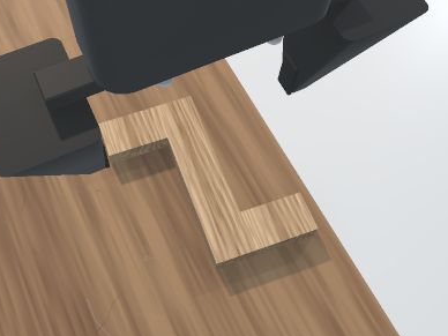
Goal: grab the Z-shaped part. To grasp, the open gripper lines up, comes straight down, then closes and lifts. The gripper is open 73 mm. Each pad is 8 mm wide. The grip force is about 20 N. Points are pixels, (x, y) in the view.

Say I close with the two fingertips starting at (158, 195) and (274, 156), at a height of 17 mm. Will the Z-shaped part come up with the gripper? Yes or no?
No
